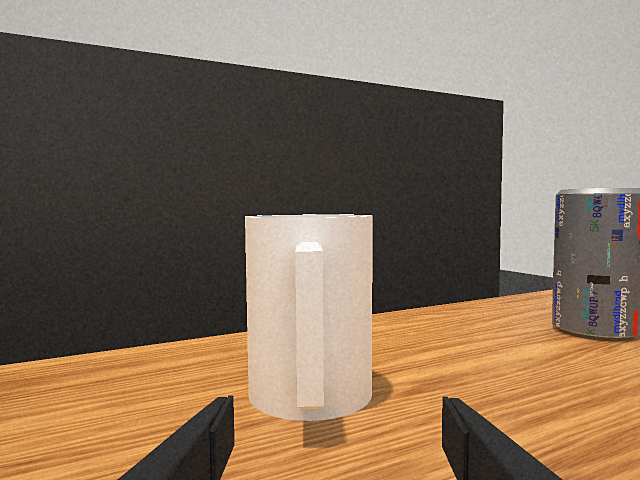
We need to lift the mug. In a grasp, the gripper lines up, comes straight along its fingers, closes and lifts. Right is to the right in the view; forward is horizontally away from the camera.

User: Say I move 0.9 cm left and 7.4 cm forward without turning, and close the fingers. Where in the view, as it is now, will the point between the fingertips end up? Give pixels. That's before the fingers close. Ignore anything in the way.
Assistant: (311, 345)

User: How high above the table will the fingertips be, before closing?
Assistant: 4.6 cm

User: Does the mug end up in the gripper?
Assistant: Yes.

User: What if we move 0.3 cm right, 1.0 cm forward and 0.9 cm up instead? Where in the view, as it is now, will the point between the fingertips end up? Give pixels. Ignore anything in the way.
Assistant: (346, 379)

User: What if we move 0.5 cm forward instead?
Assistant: (336, 412)

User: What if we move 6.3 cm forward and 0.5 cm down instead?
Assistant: (331, 363)

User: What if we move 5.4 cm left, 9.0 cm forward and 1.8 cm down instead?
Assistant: (222, 371)
